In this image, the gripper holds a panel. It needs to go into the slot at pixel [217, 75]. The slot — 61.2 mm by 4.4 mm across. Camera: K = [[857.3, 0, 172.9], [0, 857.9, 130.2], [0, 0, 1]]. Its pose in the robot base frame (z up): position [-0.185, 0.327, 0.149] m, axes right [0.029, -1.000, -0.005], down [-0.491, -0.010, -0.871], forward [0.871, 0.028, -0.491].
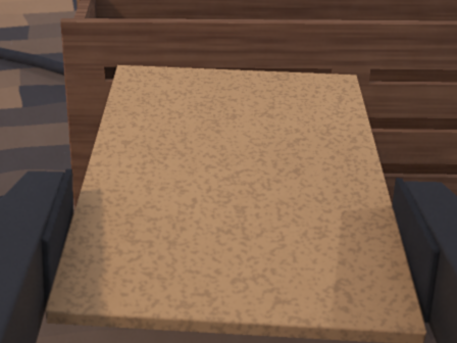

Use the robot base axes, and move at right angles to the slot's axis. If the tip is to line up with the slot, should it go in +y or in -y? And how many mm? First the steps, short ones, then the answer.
Move right ≈ -4.8 mm, along [0.00, -1.00, 0.08]
Move away from the camera ≈ 7.2 mm, along [0.00, -0.08, -1.00]
y: -4.8 × -1.0 + 7.2 × -0.08 = 4.2 mm
Final answer: +y, 4.2 mm
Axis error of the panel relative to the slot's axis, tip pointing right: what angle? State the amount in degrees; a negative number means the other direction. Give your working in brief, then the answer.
Tip at (235, 74)
50 mm back along its center line: (234, 182)
If it were straight, that would be at (244, 183)
The difference has a component of 9.7 px left
At about 5.03 px/mm, that's 9.7 / 5.03 = 1.9 mm
Its rear end leans asin(1.9 / 50) = 2° that way, so its tip points right
Final answer: 2
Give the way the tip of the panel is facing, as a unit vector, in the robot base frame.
[1.00, -0.04, 0.00]
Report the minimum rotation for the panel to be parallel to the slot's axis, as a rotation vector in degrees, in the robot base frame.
[0, 0, 2]
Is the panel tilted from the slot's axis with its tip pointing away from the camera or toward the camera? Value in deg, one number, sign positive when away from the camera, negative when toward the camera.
0
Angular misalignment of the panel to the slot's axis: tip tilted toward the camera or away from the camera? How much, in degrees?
0 degrees
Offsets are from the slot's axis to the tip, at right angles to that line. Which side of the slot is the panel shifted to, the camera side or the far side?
The camera side, 7.2 mm.
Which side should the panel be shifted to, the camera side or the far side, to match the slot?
The far side, 7.2 mm.
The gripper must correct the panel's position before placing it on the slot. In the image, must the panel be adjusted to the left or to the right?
To the left
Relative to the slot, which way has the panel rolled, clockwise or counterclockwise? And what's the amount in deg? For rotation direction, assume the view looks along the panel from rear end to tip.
Clockwise, 1 degree
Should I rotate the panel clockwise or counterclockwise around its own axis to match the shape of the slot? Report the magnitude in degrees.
Counterclockwise, 1 degree
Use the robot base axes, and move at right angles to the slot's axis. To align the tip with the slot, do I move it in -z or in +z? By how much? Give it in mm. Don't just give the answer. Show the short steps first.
Move right ≈ -4.8 mm, along [0.00, -1.00, 0.08]
Move away from the camera ≈ 7.2 mm, along [0.00, -0.08, -1.00]
z: -4.8 × 0.08 + 7.2 × -1.0 = -7.6 mm
Final answer: -z, 7.6 mm
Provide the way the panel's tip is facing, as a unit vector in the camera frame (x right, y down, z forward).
[0.07, -0.49, 0.87]
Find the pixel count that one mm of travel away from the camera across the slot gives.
3.3
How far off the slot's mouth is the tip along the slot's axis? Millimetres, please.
15.1 mm
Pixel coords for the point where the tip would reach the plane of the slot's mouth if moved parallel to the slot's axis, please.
(233, 49)
